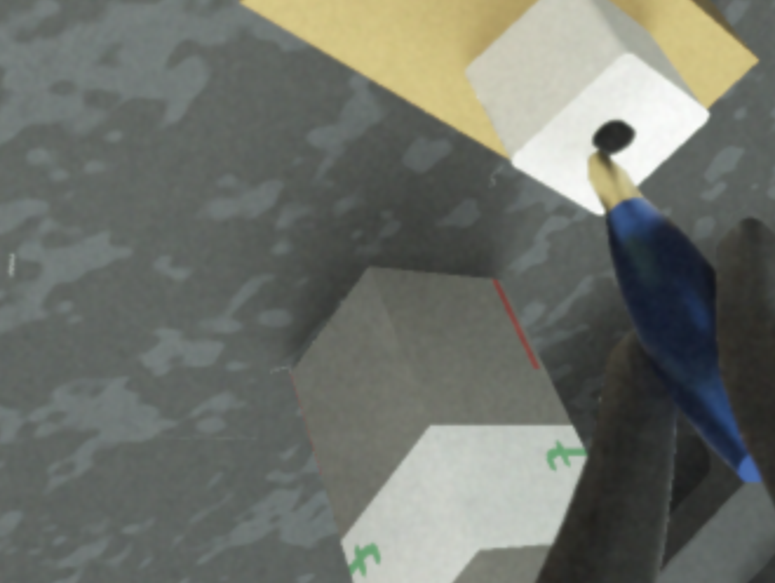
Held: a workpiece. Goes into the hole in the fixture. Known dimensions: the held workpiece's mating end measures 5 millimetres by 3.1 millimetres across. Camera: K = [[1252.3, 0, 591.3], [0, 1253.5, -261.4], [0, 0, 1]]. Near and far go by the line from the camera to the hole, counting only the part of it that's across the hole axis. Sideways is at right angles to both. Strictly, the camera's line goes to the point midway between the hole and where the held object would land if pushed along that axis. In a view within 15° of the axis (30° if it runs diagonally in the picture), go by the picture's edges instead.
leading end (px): (598, 159)
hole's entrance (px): (614, 137)
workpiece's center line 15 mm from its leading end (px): (669, 286)
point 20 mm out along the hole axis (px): (724, 311)
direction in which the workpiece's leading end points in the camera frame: [-0.40, -0.46, 0.79]
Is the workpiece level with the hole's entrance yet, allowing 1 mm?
yes
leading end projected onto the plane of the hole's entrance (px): (597, 157)
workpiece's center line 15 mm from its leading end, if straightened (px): (676, 287)
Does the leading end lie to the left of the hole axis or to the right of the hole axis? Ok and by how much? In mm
2.4 mm left
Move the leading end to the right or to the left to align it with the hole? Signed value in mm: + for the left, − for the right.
-2.4
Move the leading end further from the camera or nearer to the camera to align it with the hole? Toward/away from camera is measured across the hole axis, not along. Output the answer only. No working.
nearer
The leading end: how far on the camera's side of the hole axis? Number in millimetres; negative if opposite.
-1.2
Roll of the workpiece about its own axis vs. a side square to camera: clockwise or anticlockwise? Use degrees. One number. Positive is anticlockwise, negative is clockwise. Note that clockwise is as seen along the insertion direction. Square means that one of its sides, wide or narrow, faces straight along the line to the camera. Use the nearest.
19
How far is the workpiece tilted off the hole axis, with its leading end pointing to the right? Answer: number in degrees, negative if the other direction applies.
2
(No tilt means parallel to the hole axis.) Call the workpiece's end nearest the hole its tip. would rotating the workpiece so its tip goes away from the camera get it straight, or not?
no
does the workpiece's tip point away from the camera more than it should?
yes
